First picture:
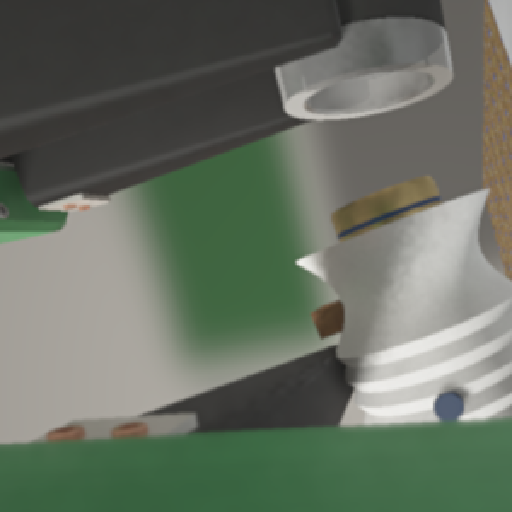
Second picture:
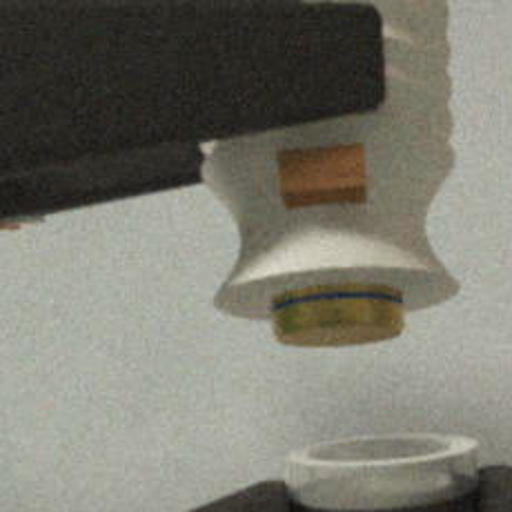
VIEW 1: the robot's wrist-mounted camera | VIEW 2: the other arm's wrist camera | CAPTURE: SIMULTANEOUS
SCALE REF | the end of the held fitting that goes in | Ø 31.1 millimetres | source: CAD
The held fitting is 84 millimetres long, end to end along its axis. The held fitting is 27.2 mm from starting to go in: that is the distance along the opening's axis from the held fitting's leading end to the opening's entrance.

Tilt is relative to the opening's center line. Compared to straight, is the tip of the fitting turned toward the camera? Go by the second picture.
Yes
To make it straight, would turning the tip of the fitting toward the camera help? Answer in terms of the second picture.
No
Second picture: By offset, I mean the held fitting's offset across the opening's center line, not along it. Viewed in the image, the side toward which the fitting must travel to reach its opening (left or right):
Right
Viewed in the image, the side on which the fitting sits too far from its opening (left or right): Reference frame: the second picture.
Left
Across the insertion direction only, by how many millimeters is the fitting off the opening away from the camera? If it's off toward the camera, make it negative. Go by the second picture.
-1.7 mm
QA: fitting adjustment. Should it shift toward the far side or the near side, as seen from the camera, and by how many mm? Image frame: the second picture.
Far side, 1.7 mm
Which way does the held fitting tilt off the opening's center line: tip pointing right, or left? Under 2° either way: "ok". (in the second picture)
ok
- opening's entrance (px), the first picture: [369, 94]
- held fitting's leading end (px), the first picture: [380, 195]
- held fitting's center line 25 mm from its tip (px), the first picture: [412, 281]
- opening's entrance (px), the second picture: [380, 448]
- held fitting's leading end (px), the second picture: [339, 337]
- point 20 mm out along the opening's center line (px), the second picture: [375, 366]
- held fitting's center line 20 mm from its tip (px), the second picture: [333, 250]
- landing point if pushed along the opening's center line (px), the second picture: [348, 451]
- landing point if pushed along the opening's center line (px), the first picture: [358, 89]
